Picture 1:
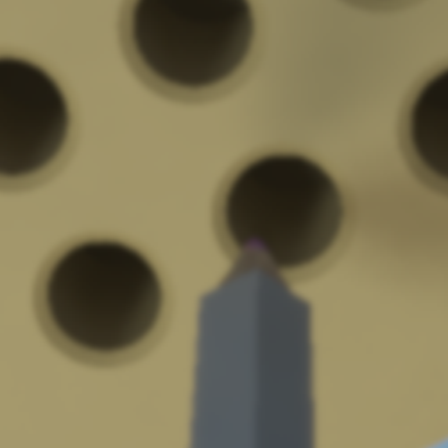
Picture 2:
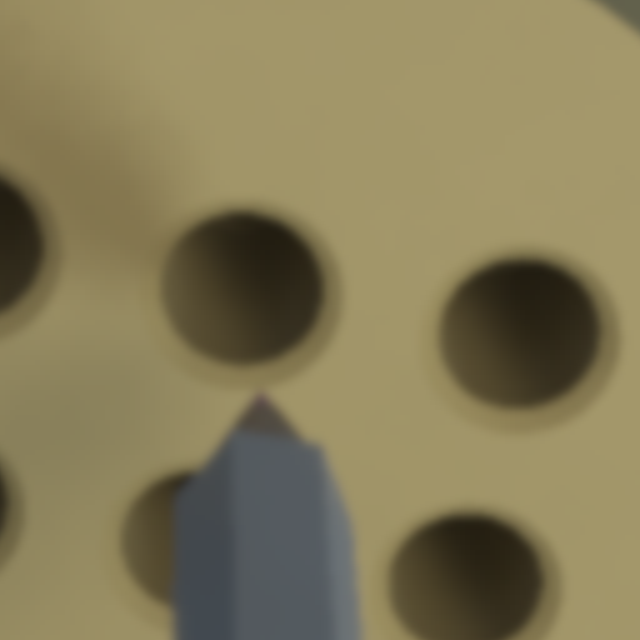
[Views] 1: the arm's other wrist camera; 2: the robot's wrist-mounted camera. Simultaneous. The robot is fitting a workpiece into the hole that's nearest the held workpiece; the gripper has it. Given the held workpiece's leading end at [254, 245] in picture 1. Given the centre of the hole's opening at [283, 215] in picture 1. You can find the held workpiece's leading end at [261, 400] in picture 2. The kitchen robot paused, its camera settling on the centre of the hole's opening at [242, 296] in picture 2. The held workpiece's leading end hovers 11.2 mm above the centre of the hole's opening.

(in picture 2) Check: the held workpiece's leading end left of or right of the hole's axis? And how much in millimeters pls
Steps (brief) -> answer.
Leading end at [261, 400], hole at [242, 296]
Gap along the axis ≈ 11.2 mm
Pushed straight in, it lands at [263, 328]
Its miss has a component of 21.7 px right
Scale that way ≈ 16.21 px/mm
Offset = 21.7 / 16.21 = 1.3 mm
Final answer: right, 1.3 mm

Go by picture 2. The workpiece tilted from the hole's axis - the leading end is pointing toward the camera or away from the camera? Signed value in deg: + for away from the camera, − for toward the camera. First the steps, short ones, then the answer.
Leading end at [261, 400]
30 mm back along its center line: [267, 599]
If it were straight, that would be at [255, 629]
The difference has a component of 30.4 px toward the camera
At about 17.3 px/mm, that's 30.4 / 17.3 = 1.8 mm
Its rear end leans asin(1.8 / 30) = 3° that way, so its leading end points away from the camera
Final answer: +3

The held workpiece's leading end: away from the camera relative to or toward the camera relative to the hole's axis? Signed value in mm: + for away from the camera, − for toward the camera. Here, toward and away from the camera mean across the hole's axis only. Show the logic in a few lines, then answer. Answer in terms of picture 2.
Picture 2: leading end at [261, 400], hole at [242, 296]
Picture 1: leading end at [254, 245], hole at [283, 215]
Let g be the gap along the axis, d the offset away from picture 2's camera, and s the offset to the right in picture 2
s ≈ 1.3 mm
In picture 2 it looks 6.0 mm out along the axis: 0.37 g + 0.93 d - 0.01 s = 6.0
In picture 1 it looks 2.5 mm out along the axis: 0.29 g - 0.77 d + 0.56 s = 2.5
Solving: g = 11.3 mm, d = 2.0 mm
Final answer: +2.0
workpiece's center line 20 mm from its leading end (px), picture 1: [252, 343]
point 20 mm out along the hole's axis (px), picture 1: [280, 291]
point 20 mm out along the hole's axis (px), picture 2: [237, 428]
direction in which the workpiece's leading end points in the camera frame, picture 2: [-0.02, -0.48, 0.88]
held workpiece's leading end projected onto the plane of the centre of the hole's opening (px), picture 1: [257, 204]

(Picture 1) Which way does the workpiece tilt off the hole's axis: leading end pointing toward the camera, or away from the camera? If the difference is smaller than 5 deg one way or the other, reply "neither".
neither

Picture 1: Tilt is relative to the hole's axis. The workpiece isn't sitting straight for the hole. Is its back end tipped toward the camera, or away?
Away

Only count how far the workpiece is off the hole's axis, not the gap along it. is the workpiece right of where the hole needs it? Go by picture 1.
no

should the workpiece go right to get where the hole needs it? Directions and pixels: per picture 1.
yes
